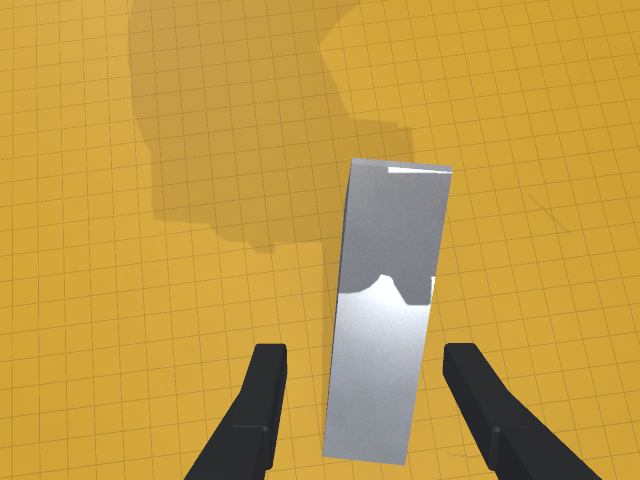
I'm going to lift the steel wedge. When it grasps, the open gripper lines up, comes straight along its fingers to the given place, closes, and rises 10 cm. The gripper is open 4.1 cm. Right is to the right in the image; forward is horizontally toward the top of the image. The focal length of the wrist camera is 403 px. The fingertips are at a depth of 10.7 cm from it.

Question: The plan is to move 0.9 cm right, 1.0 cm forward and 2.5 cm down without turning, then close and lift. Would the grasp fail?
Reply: Yes.

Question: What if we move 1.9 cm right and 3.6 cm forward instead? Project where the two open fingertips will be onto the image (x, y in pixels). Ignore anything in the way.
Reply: [357, 226] and [504, 225]

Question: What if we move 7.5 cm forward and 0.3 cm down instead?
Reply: [291, 103] and [426, 101]

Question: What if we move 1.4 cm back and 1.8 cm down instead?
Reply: [292, 401] and [428, 402]
